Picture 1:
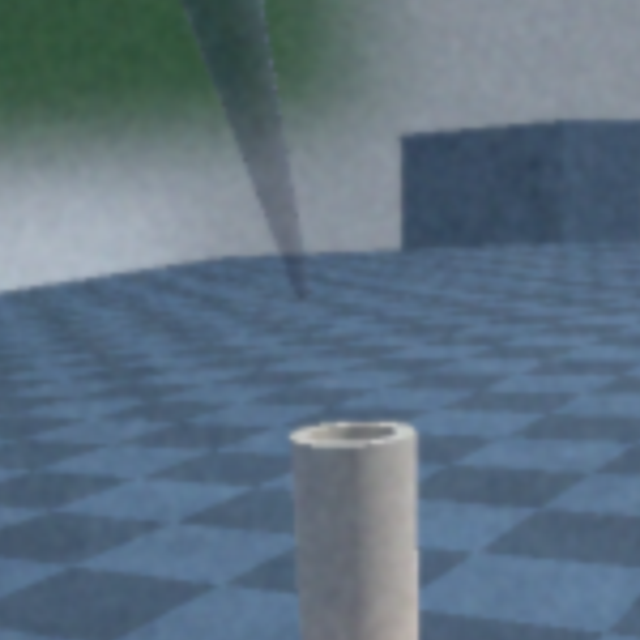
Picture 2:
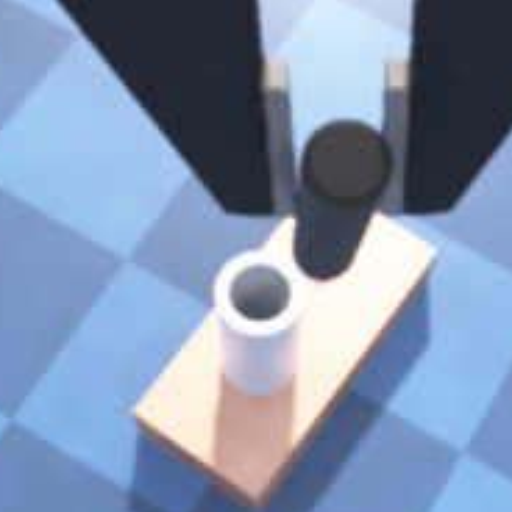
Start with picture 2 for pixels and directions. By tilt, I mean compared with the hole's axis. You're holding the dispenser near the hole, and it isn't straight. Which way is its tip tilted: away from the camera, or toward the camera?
away
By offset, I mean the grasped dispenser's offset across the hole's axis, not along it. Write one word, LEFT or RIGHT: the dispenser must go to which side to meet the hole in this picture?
LEFT
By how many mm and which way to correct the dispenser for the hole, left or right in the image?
9 mm left
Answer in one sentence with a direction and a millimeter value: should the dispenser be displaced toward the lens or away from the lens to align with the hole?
It should be displaced 5 mm away from the lens.
